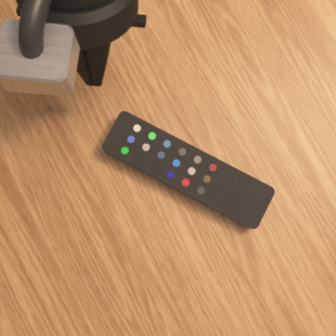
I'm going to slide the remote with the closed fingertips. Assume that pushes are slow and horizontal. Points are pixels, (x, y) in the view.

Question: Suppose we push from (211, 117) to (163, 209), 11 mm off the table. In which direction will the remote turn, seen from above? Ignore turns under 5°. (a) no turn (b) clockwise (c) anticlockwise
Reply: c
